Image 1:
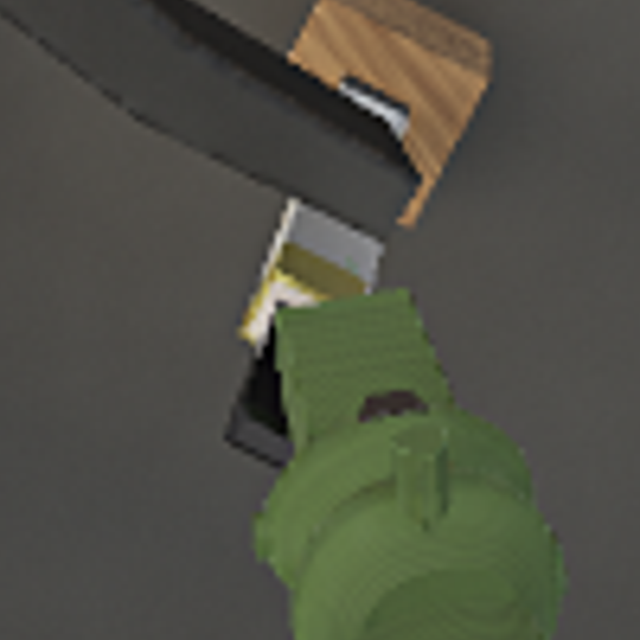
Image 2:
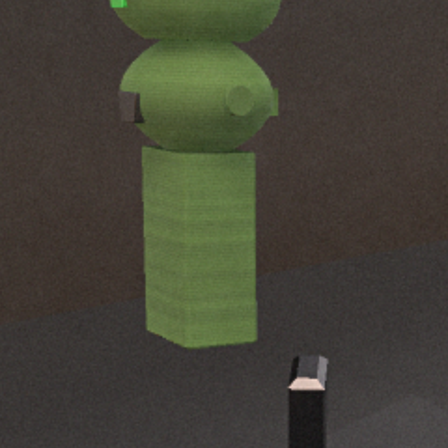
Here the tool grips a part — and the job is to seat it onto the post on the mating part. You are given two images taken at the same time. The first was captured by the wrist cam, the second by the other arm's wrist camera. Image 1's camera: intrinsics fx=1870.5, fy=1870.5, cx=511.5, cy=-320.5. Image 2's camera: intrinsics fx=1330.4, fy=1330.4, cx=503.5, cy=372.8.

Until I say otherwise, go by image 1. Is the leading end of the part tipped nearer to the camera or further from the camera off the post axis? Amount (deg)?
Nearer, 3°
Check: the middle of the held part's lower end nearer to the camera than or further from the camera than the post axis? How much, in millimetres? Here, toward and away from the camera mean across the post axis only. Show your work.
Image 1: leading end at (345, 342), post at (268, 443)
Image 2: leading end at (200, 336), post at (308, 366)
Let g be the gap along the axis, d the offset away from image 1's camera, and s the offset to the right in image 1
s ≈ 4.3 mm
In image 1 it looks -9.5 mm out along the axis: 0.41 g + 0.91 d - 0.03 s = -9.5
In image 2 it looks 3.3 mm out along the axis: 0.88 g + 0.08 d + 0.46 s = 3.3
Solving: g = 2.5 mm, d = -11.4 mm
Final answer: Nearer, 11.4 mm
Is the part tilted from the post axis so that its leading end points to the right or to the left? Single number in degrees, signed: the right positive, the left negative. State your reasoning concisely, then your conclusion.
Leading end at (345, 342)
30 mm back along its center line: (408, 537)
If it were straight, that would be at (310, 499)
The difference has a component of 105.6 px to the right
At about 14.08 px/mm, that's 105.6 / 14.08 = 7.5 mm
Its rear end leans asin(7.5 / 30) = 14° that way, so its leading end points to the left
Final answer: -14
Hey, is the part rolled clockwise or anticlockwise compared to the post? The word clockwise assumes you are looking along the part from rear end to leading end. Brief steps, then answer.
Across its leading end, its midline runs from (278, 353) to (412, 331)
Matched to the post, that would run from (286, 317) to (404, 366)
So it's rolled about 32° anticlockwise
Final answer: Anticlockwise
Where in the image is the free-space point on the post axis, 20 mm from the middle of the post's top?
(235, 553)
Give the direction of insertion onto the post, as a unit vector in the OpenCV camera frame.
[0.00, -0.02, 1.00]
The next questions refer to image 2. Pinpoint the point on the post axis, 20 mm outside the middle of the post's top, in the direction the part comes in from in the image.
(308, 199)
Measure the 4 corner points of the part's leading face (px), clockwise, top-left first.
(144, 330), (213, 324), (258, 343), (187, 350)
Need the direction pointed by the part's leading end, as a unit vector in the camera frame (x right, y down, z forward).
[-0.04, 0.97, 0.23]
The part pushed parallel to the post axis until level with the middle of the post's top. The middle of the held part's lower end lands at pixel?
(201, 356)
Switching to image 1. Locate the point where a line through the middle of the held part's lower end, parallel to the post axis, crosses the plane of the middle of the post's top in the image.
(348, 331)
